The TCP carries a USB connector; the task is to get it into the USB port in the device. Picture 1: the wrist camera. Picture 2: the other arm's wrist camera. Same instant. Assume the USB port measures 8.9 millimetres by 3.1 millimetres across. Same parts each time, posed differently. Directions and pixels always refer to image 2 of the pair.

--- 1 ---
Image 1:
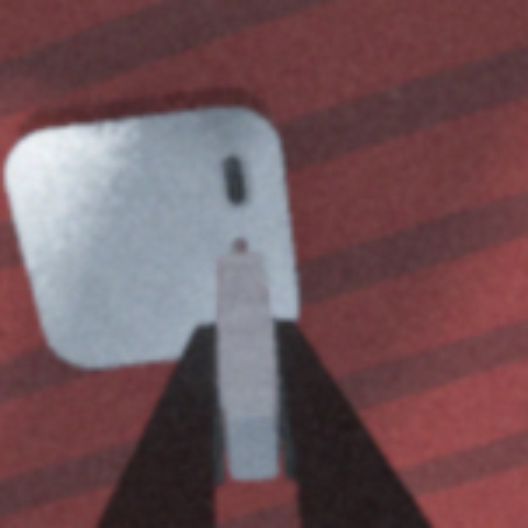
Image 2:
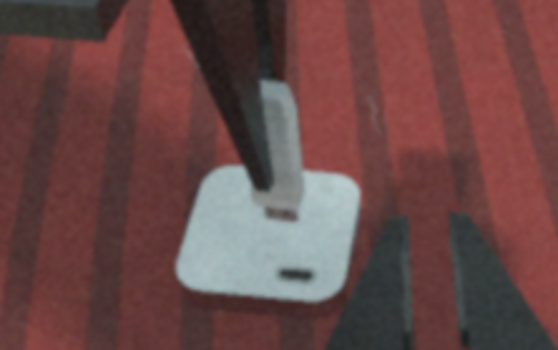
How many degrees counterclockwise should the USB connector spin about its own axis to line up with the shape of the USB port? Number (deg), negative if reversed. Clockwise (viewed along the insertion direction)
4
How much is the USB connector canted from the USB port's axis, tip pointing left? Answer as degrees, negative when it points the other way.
0
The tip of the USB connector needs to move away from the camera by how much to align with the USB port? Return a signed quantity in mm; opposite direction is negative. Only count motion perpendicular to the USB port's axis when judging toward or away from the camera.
0
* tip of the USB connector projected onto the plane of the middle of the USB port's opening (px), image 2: (290, 274)
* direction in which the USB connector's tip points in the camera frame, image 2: [-0.04, 0.62, 0.78]

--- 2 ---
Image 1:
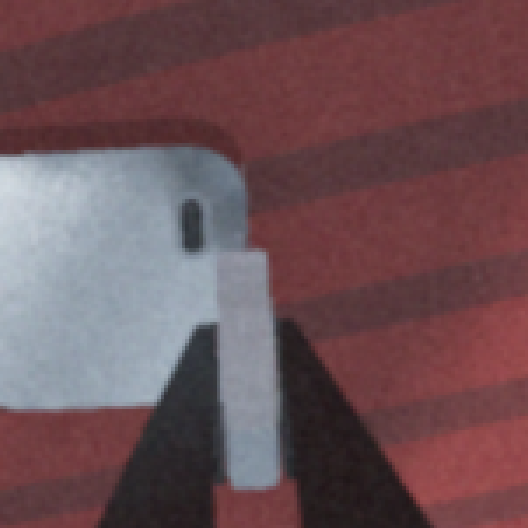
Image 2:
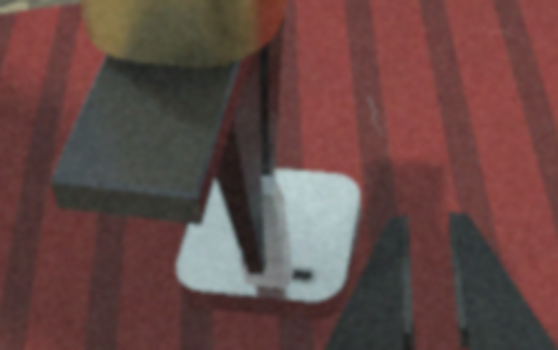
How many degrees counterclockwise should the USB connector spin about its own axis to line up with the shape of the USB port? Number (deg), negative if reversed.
0
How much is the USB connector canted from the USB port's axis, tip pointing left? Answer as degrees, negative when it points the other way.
1
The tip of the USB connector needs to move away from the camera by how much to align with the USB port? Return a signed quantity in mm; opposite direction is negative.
5
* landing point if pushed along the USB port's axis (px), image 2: (271, 293)
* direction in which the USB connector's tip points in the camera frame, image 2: [-0.06, 0.62, 0.78]
